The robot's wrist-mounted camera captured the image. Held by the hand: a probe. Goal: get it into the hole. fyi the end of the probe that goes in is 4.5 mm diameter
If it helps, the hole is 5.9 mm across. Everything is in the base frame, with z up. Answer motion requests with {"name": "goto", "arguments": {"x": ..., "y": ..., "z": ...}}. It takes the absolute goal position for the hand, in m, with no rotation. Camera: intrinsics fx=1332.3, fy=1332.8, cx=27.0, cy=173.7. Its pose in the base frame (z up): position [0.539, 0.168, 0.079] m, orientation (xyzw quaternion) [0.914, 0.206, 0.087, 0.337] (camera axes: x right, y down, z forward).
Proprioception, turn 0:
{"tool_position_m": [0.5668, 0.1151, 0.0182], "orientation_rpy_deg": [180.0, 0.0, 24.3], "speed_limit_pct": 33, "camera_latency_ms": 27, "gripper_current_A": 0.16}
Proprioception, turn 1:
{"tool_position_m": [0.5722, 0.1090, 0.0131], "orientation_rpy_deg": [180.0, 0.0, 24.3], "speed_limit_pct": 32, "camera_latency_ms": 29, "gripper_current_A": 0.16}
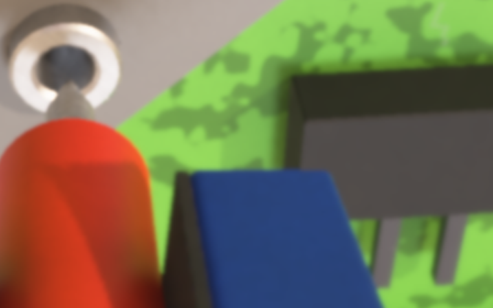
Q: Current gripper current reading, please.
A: 0.16 A
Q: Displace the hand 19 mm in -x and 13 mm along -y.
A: {"name": "goto", "arguments": {"x": 0.5532, "y": 0.0960, "z": 0.0131}}
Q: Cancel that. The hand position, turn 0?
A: [0.5668, 0.1151, 0.0182]
